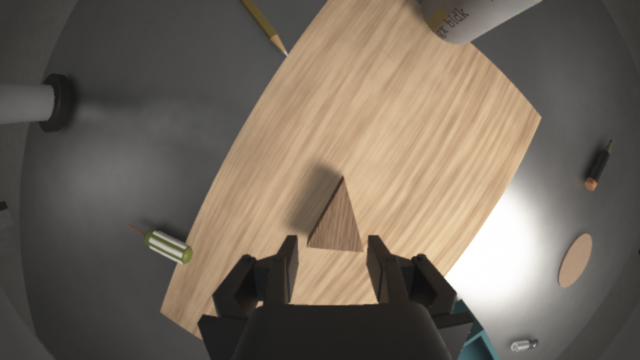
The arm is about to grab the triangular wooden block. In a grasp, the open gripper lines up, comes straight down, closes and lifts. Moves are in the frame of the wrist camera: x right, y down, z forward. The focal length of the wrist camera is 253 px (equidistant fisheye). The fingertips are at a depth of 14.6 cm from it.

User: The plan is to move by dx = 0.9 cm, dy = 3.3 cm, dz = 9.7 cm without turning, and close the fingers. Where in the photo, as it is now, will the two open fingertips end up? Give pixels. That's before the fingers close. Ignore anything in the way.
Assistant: (316, 255) and (357, 255)

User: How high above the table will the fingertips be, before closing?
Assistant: 0.4 cm

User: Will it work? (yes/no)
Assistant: no
